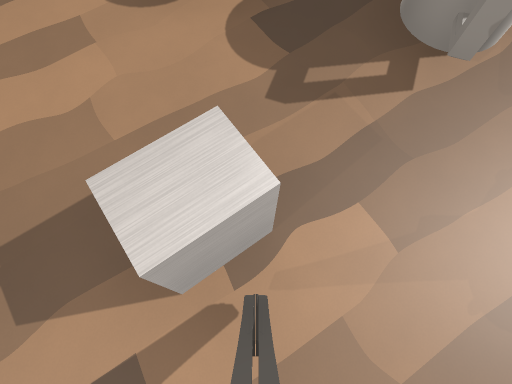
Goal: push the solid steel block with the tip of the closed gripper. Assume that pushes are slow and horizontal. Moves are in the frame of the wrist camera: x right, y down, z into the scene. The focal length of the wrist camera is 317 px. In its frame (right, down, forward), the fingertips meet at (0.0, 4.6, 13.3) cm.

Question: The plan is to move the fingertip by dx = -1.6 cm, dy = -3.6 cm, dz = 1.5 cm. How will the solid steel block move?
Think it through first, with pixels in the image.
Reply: The push goes from (255, 300) to (220, 212).
In the image, it goes mostly up.
The center of mass is at (197, 210). Projected to the push's height, it's at (204, 223).
The push's line passes right of the center of mass.
Pushing up, right of the center of mass, turns it counterclockwise.
Answer: It slides, and turns counterclockwise by about 25° (seen from above).

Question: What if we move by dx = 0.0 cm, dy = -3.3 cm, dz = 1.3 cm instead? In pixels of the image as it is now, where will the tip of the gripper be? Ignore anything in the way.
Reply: (255, 218)

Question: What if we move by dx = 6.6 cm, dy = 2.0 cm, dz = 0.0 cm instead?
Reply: (414, 348)
